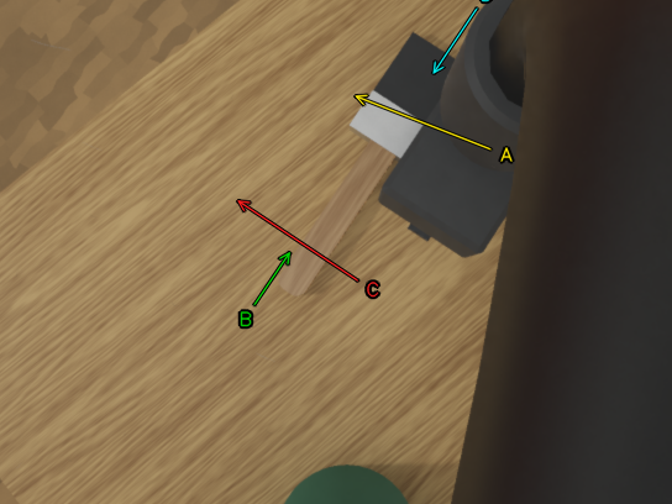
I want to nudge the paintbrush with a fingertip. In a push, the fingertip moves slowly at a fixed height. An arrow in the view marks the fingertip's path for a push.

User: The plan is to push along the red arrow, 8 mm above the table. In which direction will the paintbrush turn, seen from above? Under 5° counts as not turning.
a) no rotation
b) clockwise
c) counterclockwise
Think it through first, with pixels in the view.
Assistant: The push goes from (357, 280) to (238, 201).
In the view, it goes mostly left.
The center of mass is at (384, 146).
The push's line passes below the center of mass.
Pushing left, below the center of mass, turns it clockwise.
Answer: b
